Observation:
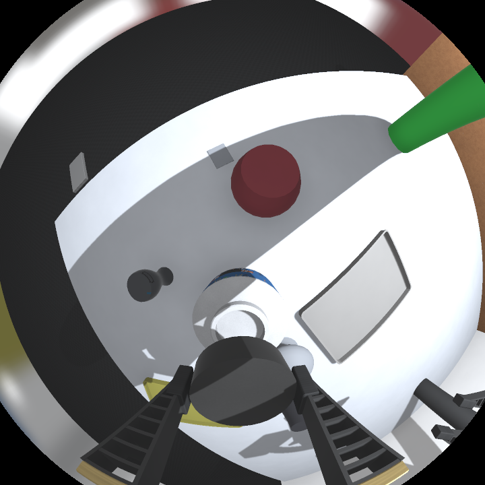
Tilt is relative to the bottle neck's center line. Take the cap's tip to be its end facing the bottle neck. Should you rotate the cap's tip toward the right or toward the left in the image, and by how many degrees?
Toward the right, 5°
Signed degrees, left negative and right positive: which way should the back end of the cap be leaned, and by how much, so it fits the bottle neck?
-5°
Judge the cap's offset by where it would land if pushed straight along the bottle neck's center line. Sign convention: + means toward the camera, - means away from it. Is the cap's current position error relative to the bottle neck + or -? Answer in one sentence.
The error is -.
